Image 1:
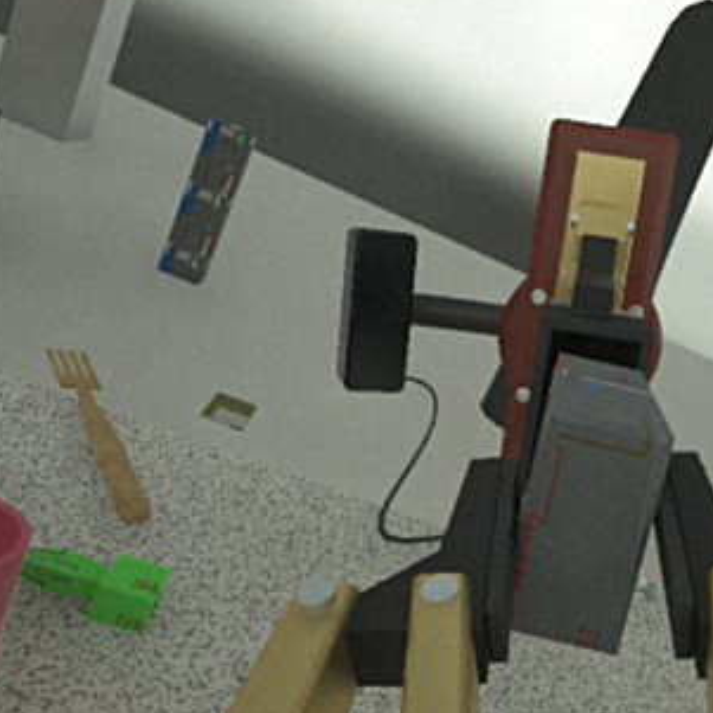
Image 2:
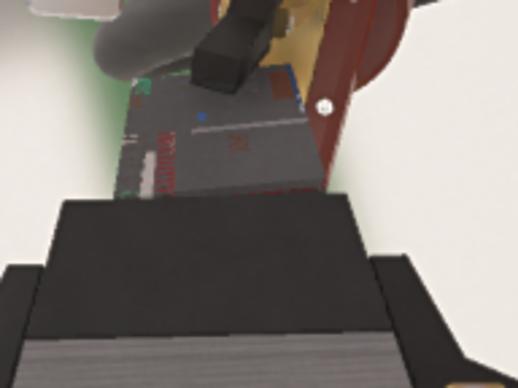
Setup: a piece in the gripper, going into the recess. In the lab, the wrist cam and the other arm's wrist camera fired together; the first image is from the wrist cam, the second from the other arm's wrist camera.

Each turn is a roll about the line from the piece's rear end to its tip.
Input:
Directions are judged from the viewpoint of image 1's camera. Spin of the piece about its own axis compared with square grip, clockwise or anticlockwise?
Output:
Clockwise

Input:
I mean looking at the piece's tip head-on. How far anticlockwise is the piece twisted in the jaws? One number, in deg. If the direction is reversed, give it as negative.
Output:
16

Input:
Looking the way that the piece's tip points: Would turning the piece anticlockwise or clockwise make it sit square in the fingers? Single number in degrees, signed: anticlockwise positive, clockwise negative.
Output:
16
